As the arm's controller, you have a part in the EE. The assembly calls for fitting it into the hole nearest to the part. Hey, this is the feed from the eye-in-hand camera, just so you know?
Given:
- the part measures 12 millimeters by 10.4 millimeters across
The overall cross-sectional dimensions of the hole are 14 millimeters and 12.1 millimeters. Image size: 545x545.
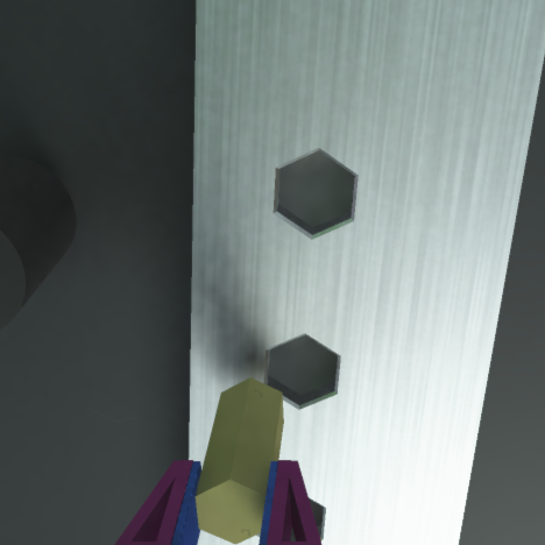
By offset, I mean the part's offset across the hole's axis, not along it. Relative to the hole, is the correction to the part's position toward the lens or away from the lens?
Toward the lens
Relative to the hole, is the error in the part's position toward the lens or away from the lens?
Away from the lens
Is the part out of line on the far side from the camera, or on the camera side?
On the far side from the camera, 4.9 mm.
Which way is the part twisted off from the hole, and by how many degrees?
Counterclockwise, 6°
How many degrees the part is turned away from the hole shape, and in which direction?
6° counterclockwise
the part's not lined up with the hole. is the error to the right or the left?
to the left
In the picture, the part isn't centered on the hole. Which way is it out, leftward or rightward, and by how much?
Leftward, 7.4 mm
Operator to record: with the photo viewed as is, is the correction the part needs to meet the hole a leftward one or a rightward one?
Rightward
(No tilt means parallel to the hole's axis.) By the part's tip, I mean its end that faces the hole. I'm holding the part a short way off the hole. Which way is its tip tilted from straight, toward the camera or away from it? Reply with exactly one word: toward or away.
toward
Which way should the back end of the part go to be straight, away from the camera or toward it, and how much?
Toward the camera, 4 degrees.
